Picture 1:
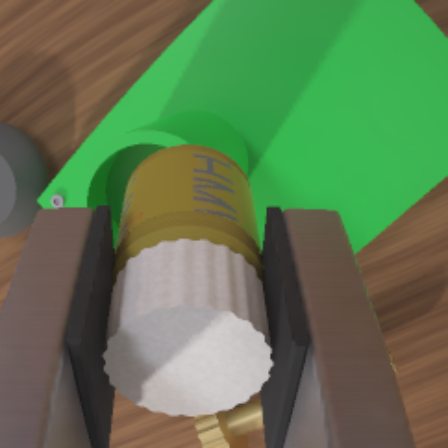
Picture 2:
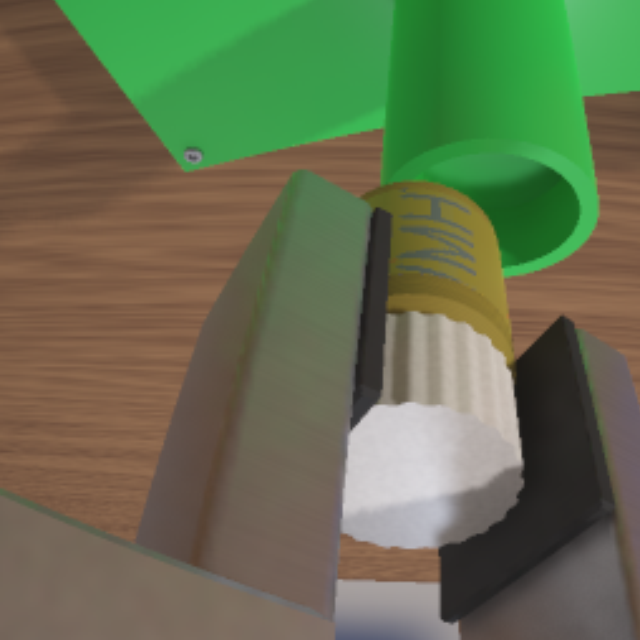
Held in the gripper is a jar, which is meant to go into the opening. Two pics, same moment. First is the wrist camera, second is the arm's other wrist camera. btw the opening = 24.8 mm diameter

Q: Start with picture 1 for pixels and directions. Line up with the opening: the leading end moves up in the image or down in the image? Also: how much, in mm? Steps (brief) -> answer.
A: Leading end at [188, 194], opening at [148, 207]
Gap along the axis ≈ 6.4 mm
Pushed straight in, it lands at [195, 187]
Its miss has a component of 22.4 px up in the image
Scale that way ≈ 5.16 px/mm
Offset = 22.4 / 5.16 = 4.3 mm
Final answer: Down, 4.3 mm
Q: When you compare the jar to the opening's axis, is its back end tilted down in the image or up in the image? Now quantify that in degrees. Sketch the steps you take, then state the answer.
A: Leading end at [188, 194]
30 mm back along its center line: [188, 314]
If it were straight, that would be at [144, 248]
The difference has a component of 69.0 px down in the image
At about 7.27 px/mm, that's 69.0 / 7.27 = 9.5 mm
Its back end leans asin(9.5 / 30) = 18° that way, so its leading end points up in the image
Final answer: Down, 18°
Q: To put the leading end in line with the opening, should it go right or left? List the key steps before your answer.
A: Leading end at [188, 194], opening at [148, 207]
Gap along the axis ≈ 6.4 mm
Pushed straight in, it lands at [195, 187]
Its miss has a component of 47.3 px right
Scale that way ≈ 5.22 px/mm
Offset = 47.3 / 5.22 = 9.1 mm
Final answer: Left
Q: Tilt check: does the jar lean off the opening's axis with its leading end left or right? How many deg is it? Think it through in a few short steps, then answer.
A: Leading end at [188, 194]
30 mm back along its center line: [188, 314]
If it were straight, that would be at [144, 248]
The difference has a component of 39.2 px right
At about 7.68 px/mm, that's 39.2 / 7.68 = 5.1 mm
Its back end leans asin(5.1 / 30) = 10° that way, so its leading end points left
Final answer: Left, 10°
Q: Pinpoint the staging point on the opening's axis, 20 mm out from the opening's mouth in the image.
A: [116, 239]
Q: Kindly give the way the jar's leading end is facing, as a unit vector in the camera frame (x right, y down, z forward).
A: [0.00, -0.71, 0.71]
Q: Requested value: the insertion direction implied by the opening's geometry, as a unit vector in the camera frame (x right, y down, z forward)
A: [0.18, -0.44, 0.88]
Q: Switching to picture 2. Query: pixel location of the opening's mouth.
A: [489, 216]
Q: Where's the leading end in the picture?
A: [413, 247]
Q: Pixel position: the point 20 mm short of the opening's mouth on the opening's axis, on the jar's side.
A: [493, 345]
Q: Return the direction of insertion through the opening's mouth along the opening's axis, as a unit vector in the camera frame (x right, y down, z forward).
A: [0.02, -0.91, 0.40]
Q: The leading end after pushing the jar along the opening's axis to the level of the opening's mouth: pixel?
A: [414, 209]
